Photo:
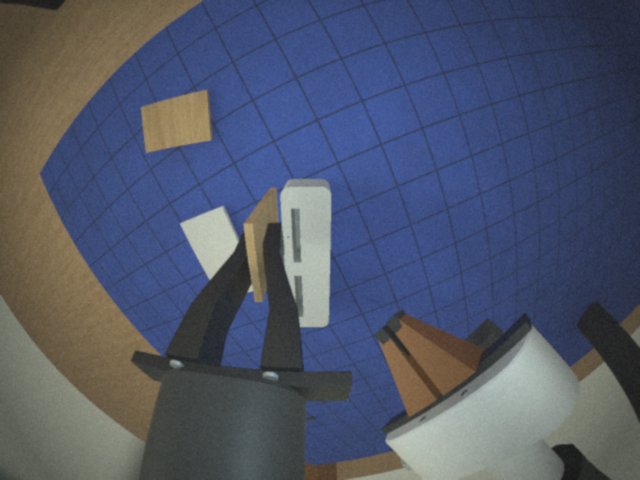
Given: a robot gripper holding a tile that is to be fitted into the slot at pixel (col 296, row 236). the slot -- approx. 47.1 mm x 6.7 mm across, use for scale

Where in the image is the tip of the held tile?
[275, 217]
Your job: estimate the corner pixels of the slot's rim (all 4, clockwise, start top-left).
[290, 208], [299, 208], [301, 262], [293, 262]
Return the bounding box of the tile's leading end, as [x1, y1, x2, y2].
[270, 187, 280, 244]
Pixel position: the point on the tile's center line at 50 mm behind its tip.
[261, 247]
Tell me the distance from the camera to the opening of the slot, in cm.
20.9 cm
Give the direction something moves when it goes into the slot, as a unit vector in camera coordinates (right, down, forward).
[0.00, -0.42, 0.91]
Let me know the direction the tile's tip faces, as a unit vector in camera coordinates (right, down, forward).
[0.00, -0.42, 0.91]
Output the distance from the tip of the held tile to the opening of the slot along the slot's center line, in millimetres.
10 mm
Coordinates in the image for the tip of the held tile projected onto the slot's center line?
[295, 242]
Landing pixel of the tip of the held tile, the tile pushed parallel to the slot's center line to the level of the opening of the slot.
[277, 212]
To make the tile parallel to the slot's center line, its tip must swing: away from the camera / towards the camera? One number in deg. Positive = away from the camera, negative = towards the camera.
0.0
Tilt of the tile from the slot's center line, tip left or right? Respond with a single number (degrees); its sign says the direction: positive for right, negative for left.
0.0
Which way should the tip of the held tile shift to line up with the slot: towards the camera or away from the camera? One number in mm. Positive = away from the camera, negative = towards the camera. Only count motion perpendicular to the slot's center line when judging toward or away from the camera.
15
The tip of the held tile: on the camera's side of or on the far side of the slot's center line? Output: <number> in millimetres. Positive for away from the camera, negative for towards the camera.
-15
